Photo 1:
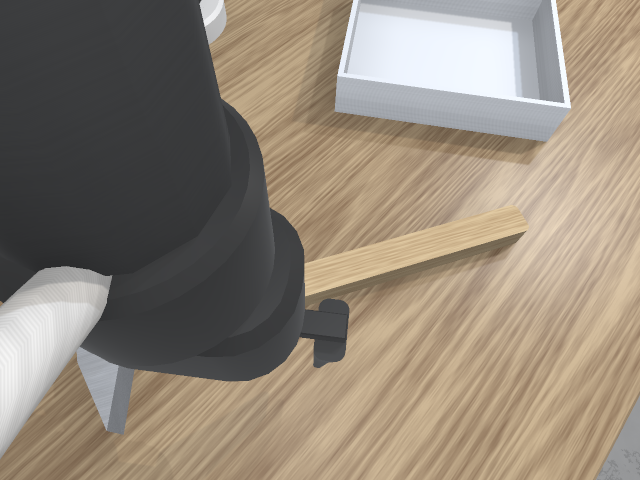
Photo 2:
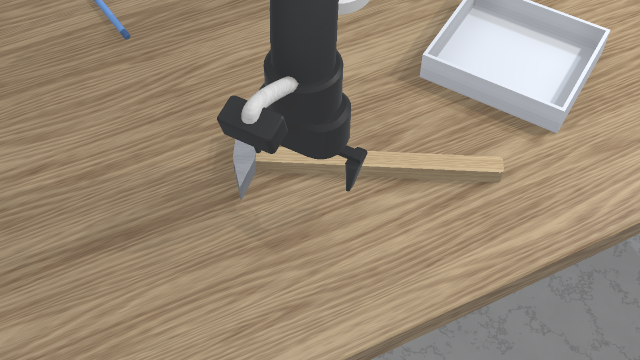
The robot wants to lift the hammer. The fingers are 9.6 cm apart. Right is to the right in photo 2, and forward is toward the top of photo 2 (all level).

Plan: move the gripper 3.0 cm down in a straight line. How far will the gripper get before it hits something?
About 1.3 cm
